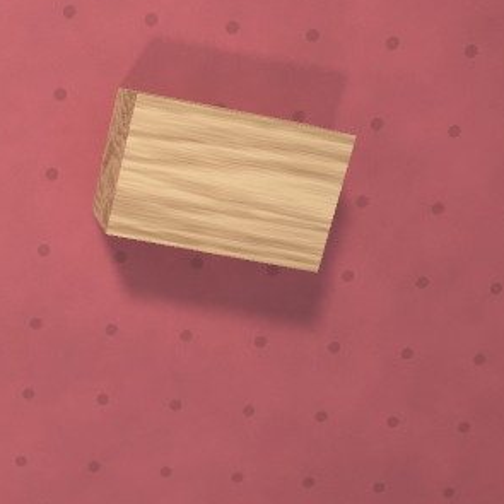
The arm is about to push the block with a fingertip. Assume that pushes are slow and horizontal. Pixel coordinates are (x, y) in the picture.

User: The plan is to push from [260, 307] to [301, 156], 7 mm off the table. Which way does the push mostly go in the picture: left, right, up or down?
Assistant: up

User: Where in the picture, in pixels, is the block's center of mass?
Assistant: [213, 175]

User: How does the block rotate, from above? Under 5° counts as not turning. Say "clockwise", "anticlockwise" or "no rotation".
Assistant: anticlockwise
